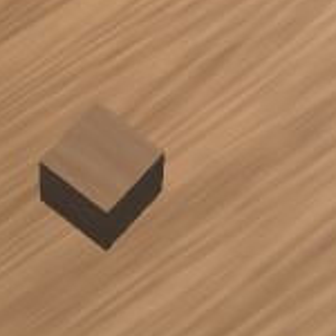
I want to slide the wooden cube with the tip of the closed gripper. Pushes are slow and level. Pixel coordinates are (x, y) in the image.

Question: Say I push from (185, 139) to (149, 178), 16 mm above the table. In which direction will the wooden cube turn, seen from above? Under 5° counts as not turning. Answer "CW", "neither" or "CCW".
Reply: CW
